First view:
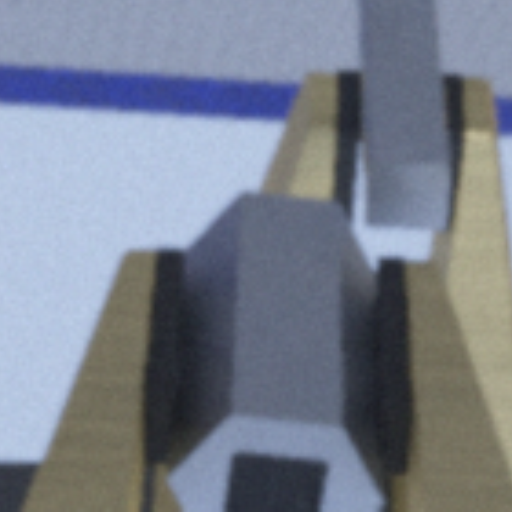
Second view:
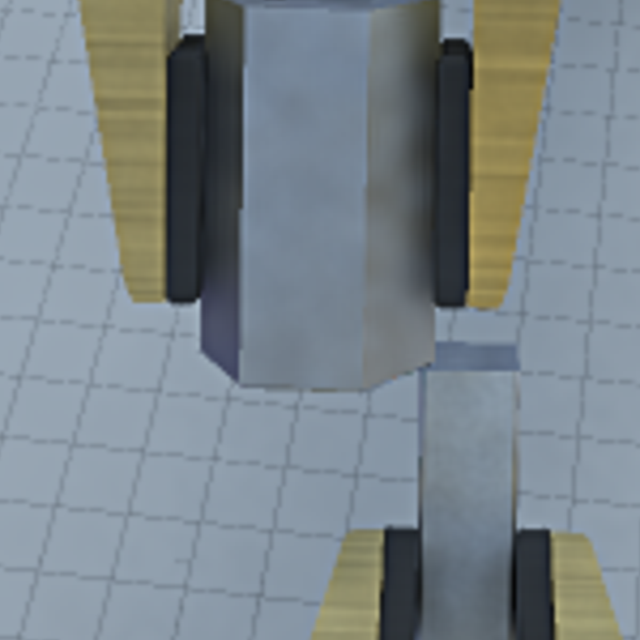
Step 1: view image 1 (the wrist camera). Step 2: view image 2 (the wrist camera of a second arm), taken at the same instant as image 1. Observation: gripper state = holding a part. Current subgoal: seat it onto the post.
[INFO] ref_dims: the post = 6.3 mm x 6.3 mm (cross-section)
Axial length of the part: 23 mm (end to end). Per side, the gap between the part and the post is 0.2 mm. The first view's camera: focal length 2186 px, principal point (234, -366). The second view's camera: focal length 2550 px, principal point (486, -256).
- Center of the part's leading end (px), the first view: (279, 258)
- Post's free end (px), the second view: (470, 356)
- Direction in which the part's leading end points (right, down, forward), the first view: [0.03, -0.43, 0.90]
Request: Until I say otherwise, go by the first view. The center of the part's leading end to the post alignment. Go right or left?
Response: Right
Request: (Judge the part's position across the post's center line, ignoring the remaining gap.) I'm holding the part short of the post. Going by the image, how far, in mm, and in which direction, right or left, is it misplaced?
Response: 10.0 mm, left
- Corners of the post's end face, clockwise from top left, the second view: (422, 341), (518, 343), (520, 372), (420, 370)
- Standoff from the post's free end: 1.2 mm
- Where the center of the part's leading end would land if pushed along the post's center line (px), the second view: (316, 379)
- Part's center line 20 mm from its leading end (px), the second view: (322, 44)
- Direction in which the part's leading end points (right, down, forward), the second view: [-0.02, 1.00, 0.05]
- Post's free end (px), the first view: (407, 197)
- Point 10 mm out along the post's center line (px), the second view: (473, 204)
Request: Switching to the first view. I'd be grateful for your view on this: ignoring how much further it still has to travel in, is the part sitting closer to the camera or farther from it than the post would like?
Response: farther
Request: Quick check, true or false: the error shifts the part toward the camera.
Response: False
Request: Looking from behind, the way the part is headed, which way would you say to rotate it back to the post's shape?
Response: Counterclockwise.
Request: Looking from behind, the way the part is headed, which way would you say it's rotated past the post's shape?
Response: Clockwise.
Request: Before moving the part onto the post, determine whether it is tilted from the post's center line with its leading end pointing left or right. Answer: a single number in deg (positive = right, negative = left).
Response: 0
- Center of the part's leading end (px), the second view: (316, 360)
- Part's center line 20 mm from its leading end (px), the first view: (276, 454)
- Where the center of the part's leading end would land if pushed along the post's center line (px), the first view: (279, 247)
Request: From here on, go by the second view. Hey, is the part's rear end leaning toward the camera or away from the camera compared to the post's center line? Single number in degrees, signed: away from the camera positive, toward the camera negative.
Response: 0
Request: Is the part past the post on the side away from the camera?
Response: No
